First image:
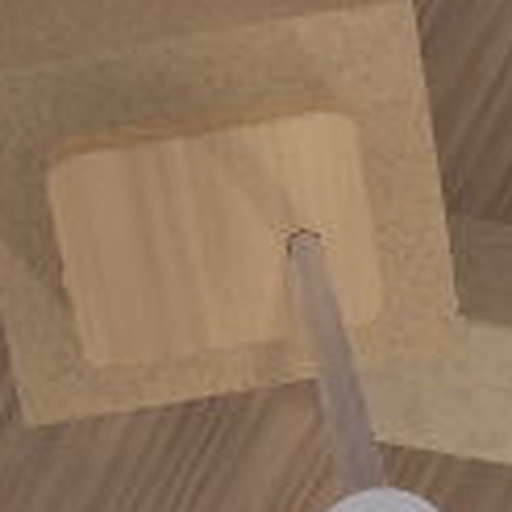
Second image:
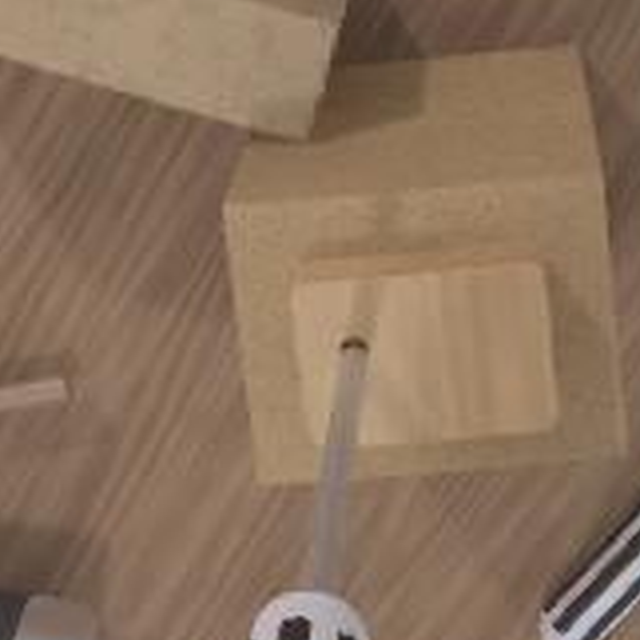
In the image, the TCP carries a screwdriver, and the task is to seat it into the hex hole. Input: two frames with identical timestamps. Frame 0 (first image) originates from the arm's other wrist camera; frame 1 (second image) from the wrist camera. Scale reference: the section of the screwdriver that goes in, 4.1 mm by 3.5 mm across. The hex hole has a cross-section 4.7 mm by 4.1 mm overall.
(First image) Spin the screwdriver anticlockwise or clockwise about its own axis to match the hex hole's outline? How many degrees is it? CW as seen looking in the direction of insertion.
Unclear from this view: probably between 9° clockwise and 20° anticlockwise. A closer look or another angle would help.

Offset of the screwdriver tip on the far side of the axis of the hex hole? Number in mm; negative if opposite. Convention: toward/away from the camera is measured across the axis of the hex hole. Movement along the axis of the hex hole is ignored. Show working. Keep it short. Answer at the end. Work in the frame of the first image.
The first image: leading end at [304, 247], hex hole at [304, 247]
The second image: leading end at [354, 358], hex hole at [354, 350]
Let g be the gap along the axis, d the offset away from the first image's camera, and s the offset to the right in the first image
s ≈ 0.0 mm
In the first image it looks 0.0 mm out along the axis: 0.31 g + 0.95 d = 0.0
In the second image it looks 1.1 mm out along the axis: 0.37 g - 0.88 d + 0.31 s = 1.1
Solving: g = 1.7 mm, d = -0.5 mm
Answer: -0.5

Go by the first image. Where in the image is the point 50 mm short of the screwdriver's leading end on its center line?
[343, 404]

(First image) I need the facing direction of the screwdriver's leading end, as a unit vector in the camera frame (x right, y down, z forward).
[0.06, -0.45, 0.89]

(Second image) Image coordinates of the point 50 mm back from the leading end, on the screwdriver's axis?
[331, 506]

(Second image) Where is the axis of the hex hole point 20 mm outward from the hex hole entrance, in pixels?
[345, 403]

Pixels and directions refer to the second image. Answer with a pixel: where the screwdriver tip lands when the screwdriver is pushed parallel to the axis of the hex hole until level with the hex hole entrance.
[355, 354]

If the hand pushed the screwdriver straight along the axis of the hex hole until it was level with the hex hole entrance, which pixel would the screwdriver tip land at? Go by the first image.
[303, 242]
